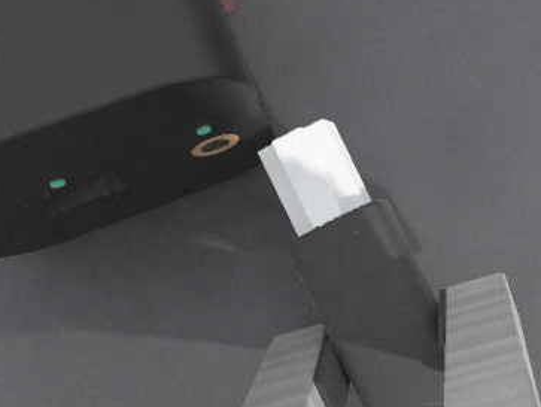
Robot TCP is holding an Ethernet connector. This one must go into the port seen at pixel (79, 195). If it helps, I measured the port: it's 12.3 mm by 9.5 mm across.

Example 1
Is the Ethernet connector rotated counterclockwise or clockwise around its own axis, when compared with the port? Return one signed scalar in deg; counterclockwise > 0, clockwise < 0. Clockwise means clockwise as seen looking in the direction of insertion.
14
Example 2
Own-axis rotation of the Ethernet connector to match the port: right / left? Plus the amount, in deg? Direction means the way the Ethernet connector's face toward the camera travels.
Right, 14°
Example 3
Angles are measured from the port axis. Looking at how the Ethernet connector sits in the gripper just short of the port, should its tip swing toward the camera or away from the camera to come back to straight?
Its tip should swing 7° away from the camera.
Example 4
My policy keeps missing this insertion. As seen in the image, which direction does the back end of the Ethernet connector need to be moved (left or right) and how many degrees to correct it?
Left, 5 degrees
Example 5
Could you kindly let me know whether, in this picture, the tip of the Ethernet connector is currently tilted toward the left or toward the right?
The tip is tilted toward the left.
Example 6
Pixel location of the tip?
[295, 135]
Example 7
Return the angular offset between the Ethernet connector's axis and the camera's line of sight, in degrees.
80°
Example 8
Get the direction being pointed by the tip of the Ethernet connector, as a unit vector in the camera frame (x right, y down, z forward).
[-0.44, -0.90, 0.00]
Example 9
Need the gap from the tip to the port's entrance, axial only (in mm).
2.3 mm
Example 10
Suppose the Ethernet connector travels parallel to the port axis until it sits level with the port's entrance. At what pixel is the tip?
[290, 122]
